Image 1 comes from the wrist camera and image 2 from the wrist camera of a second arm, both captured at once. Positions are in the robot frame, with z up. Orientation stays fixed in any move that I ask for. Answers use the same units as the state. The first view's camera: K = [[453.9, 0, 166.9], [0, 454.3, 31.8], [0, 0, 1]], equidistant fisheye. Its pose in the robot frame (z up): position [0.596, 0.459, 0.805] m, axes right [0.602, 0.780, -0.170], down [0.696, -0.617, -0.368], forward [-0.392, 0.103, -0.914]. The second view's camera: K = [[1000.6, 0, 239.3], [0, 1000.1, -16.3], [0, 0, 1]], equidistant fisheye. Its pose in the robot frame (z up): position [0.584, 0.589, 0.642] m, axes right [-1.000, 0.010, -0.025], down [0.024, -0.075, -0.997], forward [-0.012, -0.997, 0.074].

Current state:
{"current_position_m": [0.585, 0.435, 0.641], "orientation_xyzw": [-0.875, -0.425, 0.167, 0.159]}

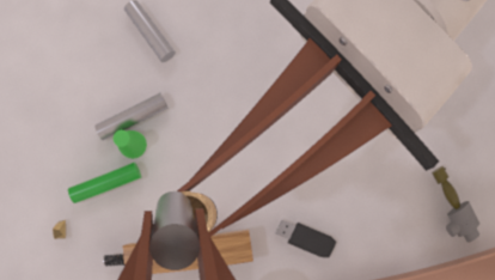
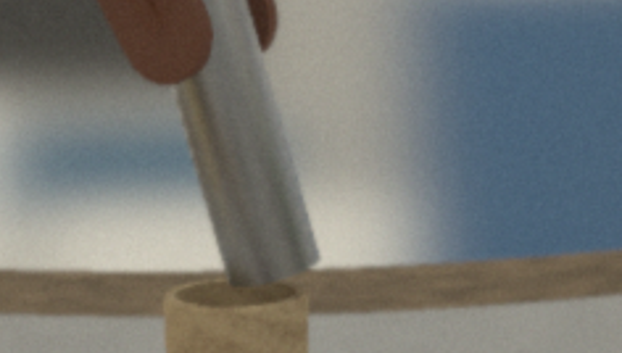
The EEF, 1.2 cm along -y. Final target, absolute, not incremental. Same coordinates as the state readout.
[0.585, 0.423, 0.641]
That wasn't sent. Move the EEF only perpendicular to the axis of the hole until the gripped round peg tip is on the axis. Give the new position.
[0.591, 0.437, 0.641]
